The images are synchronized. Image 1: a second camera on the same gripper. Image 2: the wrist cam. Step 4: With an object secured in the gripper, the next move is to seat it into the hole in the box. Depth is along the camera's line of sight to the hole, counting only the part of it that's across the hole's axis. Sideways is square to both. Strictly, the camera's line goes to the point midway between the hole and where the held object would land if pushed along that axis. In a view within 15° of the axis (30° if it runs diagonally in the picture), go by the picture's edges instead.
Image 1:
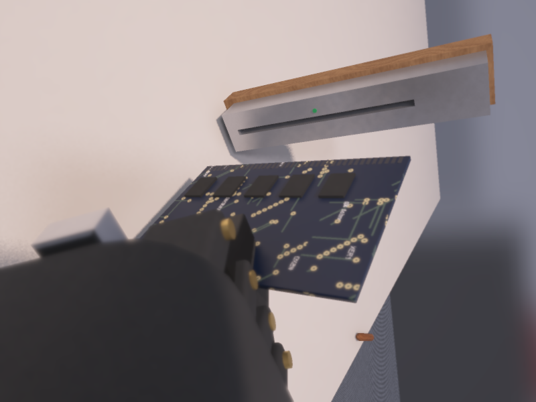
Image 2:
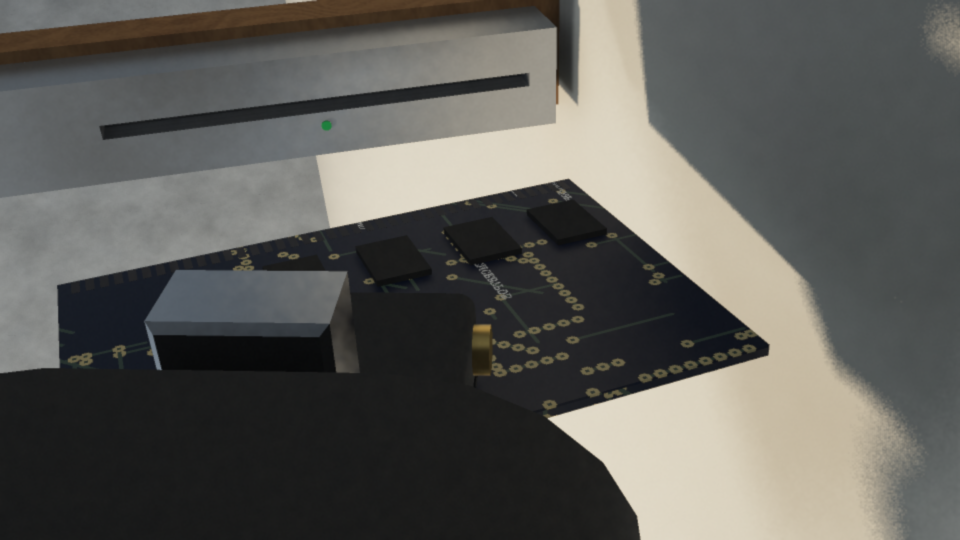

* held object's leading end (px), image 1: [293, 163]
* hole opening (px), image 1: [317, 119]
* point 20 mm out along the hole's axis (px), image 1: [304, 139]
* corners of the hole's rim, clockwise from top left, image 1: [238, 129], [412, 99], [413, 106], [240, 134]
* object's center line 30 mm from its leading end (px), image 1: [256, 215]
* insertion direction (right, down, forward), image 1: [0.36, -0.58, 0.73]
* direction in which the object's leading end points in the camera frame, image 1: [0.45, -0.63, 0.64]
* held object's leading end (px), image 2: [332, 231]
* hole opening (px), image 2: [323, 105]
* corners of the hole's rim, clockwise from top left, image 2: [103, 125], [525, 73], [526, 86], [106, 139]
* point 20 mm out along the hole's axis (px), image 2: [336, 146]
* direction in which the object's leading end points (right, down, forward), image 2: [-0.36, -0.44, 0.82]
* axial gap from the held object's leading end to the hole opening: 46 mm
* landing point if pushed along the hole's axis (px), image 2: [304, 121]
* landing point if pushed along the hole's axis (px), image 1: [324, 111]

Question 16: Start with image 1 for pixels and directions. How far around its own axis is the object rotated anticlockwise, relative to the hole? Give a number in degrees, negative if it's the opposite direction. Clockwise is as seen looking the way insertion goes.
0

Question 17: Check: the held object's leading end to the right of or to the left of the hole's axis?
right

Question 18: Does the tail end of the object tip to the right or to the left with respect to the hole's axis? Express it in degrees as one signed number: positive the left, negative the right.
+3

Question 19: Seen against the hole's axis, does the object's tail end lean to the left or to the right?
left

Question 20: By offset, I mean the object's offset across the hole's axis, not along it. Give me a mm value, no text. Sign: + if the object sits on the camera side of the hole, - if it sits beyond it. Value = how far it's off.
5

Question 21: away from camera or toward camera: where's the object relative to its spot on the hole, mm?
toward camera, 5 mm

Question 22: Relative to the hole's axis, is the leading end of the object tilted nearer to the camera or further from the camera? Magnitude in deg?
nearer, 7°

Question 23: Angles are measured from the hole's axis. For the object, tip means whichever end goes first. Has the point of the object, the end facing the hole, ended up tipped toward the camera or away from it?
Toward the camera

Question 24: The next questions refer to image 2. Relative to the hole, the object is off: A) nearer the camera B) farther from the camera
B

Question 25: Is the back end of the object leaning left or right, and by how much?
Right, 8°

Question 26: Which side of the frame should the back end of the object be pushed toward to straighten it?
Left
